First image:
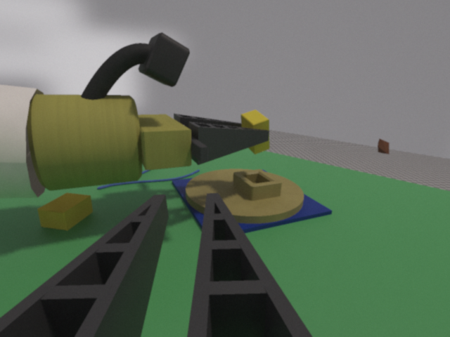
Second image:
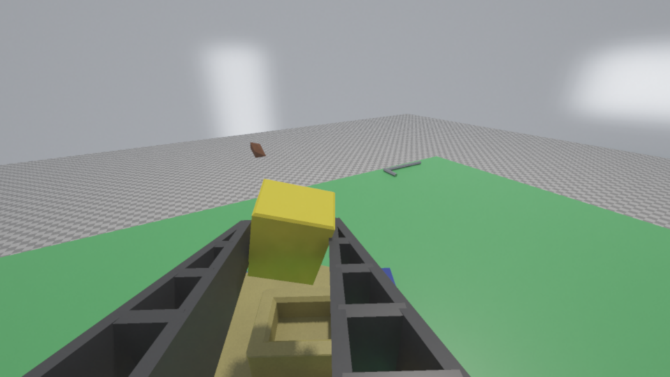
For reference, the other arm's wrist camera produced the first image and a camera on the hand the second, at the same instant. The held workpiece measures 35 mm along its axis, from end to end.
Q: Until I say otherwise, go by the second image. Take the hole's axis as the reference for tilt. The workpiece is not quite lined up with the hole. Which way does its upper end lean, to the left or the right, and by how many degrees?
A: To the right, 12°
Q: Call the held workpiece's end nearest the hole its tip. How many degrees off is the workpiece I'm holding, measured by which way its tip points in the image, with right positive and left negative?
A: -12°
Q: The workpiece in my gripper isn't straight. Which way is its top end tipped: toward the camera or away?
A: Toward the camera.
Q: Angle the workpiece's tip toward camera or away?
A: toward
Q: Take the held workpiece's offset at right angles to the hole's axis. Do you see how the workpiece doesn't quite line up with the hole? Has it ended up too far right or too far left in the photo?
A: It's ended up too far left.
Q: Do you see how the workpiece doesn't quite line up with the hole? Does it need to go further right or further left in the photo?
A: It needs to go further right.
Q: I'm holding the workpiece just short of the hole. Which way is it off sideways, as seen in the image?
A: Left.
